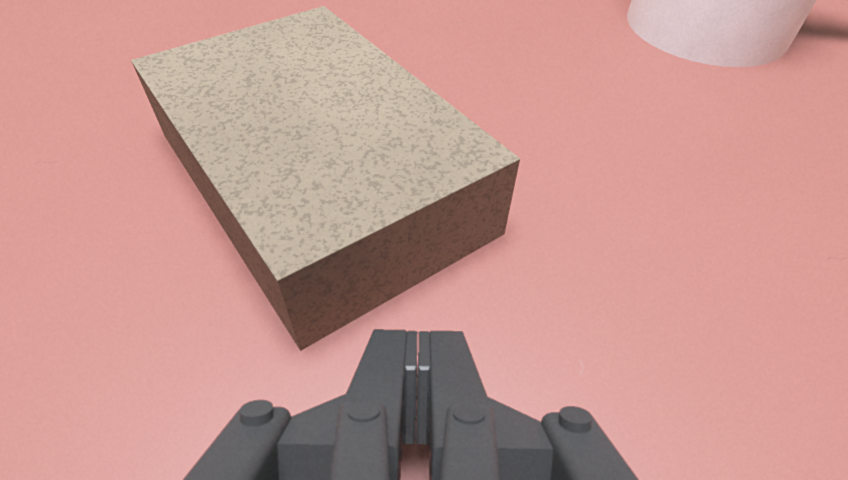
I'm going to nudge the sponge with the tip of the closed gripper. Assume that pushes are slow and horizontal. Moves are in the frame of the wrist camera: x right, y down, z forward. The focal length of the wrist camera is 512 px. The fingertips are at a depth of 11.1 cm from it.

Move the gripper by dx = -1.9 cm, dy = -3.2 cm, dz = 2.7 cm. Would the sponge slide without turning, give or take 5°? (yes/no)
yes
